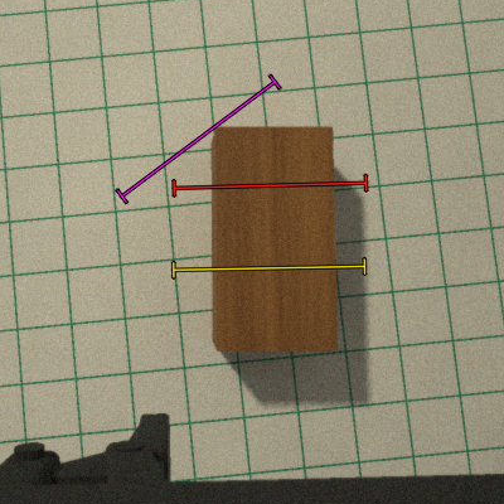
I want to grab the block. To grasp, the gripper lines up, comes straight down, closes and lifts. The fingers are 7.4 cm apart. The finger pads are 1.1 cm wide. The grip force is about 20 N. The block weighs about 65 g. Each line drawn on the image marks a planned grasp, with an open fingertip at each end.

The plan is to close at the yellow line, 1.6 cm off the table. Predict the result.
It's held firmly, and lifts cleanly.
